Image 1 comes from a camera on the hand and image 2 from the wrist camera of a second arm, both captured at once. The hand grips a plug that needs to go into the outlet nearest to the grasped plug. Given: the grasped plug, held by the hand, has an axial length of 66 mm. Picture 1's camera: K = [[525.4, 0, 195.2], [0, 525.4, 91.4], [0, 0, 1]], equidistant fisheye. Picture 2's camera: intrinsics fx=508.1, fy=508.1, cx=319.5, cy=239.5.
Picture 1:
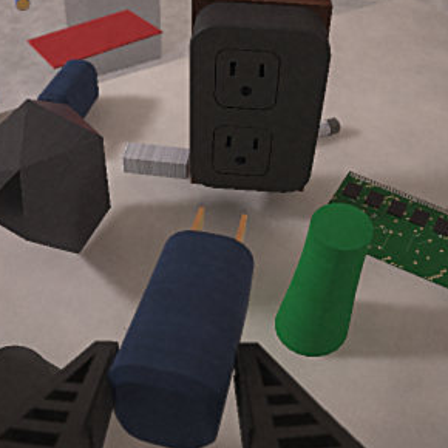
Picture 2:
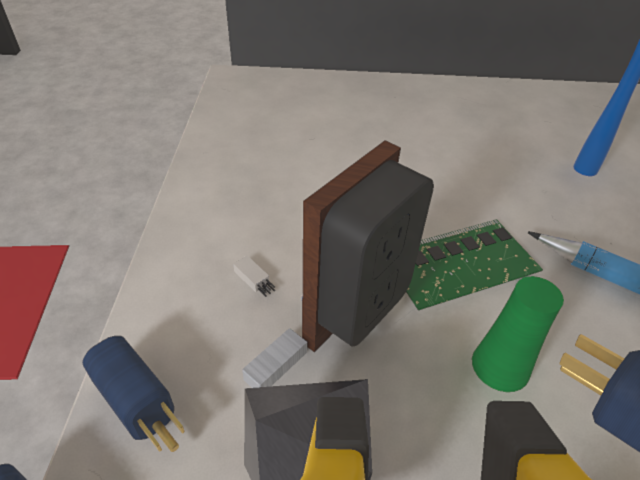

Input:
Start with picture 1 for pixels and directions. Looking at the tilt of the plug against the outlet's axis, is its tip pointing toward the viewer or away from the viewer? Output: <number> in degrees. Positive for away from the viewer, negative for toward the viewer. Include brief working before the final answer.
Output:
If it were straight, the plug would be seen about 48° from end-on
It's seen about 42° from end-on
Its tail end leans 48 - 42 = 6° toward the viewer, so its tip points away from the viewer
Answer: 6

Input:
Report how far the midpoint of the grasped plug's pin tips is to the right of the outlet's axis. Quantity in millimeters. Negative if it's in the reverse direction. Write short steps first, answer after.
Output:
Tip at (221, 231), outlet at (246, 80)
Gap along the axis ≈ 88.1 mm
Pushed straight in, it lands at (236, 78)
Its miss has a component of 10.4 px to the left
Scale that way ≈ 2.3 px/mm
Offset = 10.4 / 2.3 = 4.5 mm
Answer: -4.5

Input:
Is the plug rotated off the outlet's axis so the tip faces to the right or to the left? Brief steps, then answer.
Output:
Tip at (221, 231)
50 mm back along its center line: (179, 364)
If it were straight, that would be at (205, 381)
The difference has a component of 26.6 px to the left
At about 4.26 px/mm, that's 26.6 / 4.26 = 6.2 mm
Its tail end leans asin(6.2 / 50) = 7° that way, so its tip points to the right
Answer: right

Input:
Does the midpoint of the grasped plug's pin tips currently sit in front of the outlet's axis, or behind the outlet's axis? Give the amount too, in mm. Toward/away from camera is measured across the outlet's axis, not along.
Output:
in front, 0.4 mm

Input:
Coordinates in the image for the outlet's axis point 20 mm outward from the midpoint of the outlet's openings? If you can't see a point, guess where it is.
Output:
(245, 106)

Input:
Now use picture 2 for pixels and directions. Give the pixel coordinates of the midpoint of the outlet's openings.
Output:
(391, 247)

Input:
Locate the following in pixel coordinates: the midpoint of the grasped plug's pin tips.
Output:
(566, 356)

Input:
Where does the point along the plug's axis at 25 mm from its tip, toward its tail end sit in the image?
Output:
(630, 395)

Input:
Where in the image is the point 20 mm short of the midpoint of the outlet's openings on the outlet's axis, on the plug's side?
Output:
(426, 267)

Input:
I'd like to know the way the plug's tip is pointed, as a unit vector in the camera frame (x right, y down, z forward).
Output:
[-0.68, -0.44, 0.58]

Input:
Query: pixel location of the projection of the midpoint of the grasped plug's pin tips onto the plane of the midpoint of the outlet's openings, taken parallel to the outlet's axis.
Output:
(386, 251)

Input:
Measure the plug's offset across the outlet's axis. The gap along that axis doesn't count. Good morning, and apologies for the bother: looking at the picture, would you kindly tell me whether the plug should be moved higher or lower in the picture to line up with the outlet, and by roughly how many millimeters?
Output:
Higher, by 3.1 mm

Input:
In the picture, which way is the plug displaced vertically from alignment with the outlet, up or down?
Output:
Down
